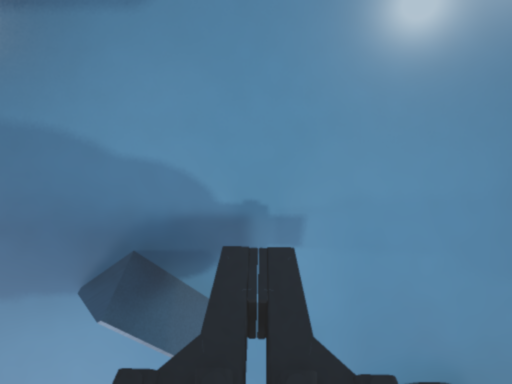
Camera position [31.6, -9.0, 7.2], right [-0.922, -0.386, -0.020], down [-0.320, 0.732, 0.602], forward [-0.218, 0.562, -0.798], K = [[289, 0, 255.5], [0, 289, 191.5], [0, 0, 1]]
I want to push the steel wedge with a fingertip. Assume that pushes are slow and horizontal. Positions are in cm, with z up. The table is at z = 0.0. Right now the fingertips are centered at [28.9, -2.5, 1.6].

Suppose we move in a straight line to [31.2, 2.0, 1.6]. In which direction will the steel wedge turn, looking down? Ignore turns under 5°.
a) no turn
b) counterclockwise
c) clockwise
a
